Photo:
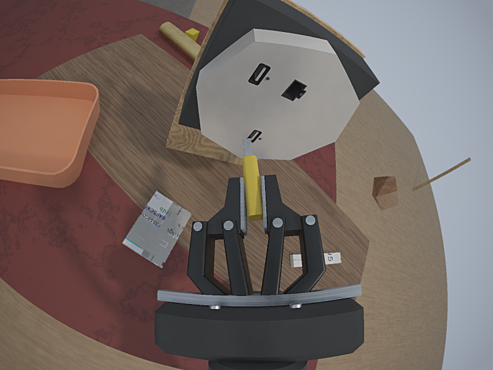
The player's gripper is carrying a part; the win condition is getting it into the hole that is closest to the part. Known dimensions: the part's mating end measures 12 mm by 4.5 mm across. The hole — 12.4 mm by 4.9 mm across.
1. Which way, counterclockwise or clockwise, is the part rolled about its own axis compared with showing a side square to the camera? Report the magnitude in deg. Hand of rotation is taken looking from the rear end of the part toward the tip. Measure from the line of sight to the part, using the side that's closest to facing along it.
Counterclockwise, 3.1 degrees
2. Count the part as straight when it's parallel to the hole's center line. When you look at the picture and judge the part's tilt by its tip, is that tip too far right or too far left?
The tip is too far left.
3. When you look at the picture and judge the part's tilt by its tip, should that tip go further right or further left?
The tip should go further right.
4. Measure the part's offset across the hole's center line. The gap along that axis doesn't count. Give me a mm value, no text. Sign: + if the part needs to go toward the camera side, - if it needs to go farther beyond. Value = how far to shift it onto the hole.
-14.2
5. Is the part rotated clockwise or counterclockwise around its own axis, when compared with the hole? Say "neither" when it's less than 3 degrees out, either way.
Counterclockwise
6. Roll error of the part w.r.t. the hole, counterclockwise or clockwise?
Counterclockwise
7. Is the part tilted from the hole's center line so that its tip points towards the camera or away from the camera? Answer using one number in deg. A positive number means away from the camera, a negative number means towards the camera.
-5.5
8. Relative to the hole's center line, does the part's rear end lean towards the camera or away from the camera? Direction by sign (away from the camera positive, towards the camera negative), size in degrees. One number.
5.5
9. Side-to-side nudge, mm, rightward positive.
3.9 mm
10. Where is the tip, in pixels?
(247, 143)
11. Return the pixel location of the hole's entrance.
(253, 136)
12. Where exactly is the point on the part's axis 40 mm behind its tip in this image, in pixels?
(255, 208)
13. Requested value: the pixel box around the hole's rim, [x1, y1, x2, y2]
[246, 130, 261, 142]
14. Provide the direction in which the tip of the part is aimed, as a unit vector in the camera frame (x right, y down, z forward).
[-0.10, -0.93, 0.36]
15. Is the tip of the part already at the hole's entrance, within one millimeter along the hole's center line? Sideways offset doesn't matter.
No
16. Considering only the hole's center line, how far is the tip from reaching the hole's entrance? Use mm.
17.1 mm
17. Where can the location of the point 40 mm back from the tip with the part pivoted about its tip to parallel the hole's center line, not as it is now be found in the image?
(249, 206)
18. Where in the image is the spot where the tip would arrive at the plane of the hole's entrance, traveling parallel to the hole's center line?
(247, 123)
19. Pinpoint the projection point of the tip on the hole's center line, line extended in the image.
(254, 156)
